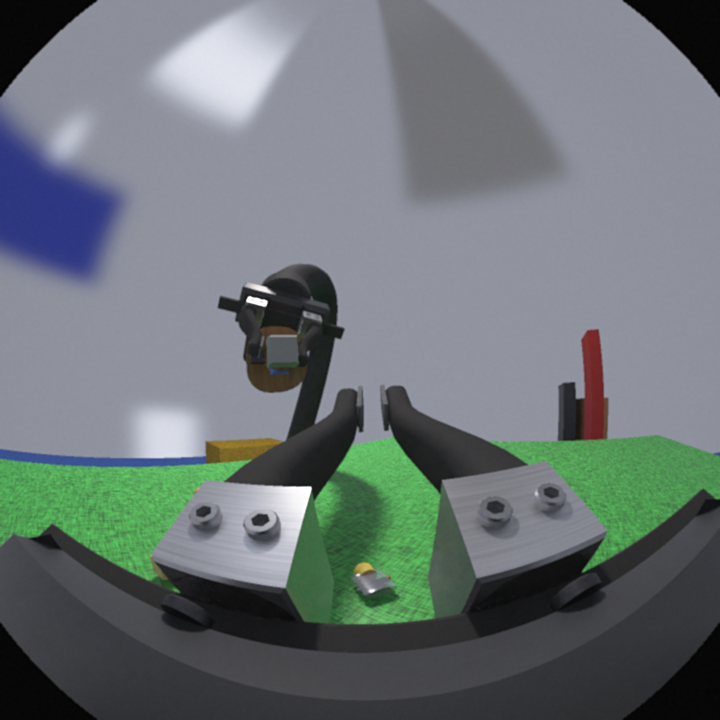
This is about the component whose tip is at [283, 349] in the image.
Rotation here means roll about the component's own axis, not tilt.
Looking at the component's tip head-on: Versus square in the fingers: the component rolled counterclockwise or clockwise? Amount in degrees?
Counterclockwise, 15 degrees
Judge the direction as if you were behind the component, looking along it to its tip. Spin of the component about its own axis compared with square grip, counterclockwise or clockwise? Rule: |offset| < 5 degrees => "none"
Clockwise
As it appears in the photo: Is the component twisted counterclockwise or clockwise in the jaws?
Counterclockwise
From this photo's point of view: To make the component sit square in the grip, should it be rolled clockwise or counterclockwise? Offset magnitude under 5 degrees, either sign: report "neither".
Clockwise
